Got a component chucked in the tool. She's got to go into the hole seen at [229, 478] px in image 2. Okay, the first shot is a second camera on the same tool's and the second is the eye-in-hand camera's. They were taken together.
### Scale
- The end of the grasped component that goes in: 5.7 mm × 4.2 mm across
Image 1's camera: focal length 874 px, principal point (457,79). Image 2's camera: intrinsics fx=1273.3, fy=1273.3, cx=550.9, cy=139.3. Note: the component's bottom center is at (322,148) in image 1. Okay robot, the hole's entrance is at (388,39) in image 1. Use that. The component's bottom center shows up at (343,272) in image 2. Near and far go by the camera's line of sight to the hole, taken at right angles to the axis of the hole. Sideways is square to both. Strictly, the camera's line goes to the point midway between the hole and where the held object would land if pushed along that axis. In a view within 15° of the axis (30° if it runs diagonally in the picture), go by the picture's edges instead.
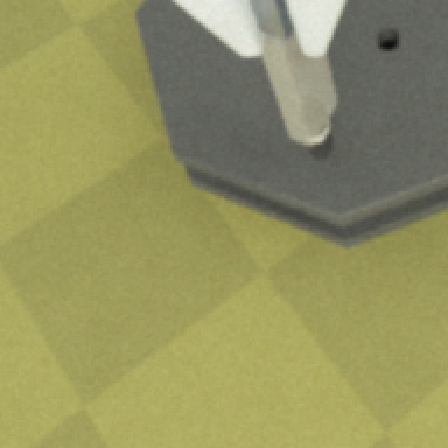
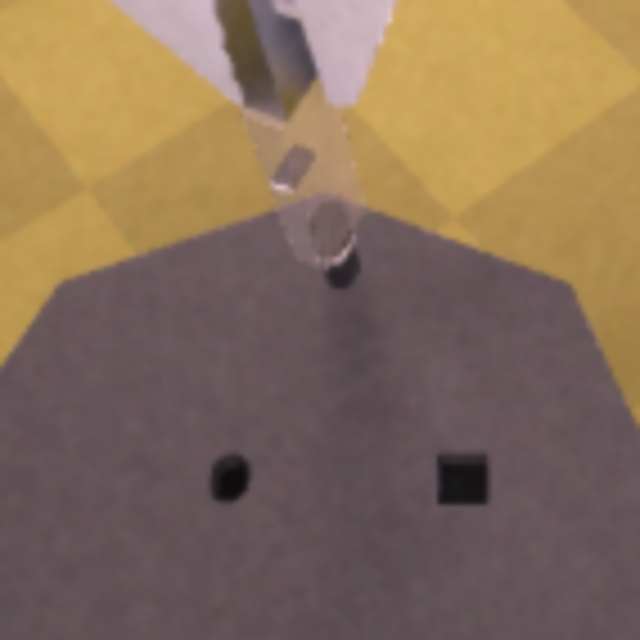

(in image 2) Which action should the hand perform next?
Roll the component 24° counterclockwise, as seen from its back end. Shift the component 24 mm left and 20 mm toward the camera. Then slide it straight in.
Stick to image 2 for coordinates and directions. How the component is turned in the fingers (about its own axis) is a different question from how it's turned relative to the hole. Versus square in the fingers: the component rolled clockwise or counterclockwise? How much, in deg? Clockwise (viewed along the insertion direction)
clockwise, 24°
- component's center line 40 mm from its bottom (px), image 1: (290,35)
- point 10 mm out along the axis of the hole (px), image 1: (384,12)
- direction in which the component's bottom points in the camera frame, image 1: [0.00, 0.53, 0.85]
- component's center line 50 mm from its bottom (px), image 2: (277,58)
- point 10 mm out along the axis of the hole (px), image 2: (213,451)
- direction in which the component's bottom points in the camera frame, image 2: [0.00, 0.53, 0.85]
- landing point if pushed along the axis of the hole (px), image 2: (345,278)
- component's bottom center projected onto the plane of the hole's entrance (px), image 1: (323,153)
